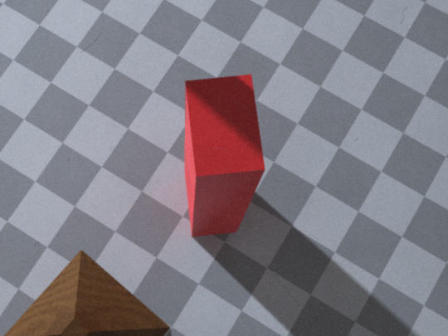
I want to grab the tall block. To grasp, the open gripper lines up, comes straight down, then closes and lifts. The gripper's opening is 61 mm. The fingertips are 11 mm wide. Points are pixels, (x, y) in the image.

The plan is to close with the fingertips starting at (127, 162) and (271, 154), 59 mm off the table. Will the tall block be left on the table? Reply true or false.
false
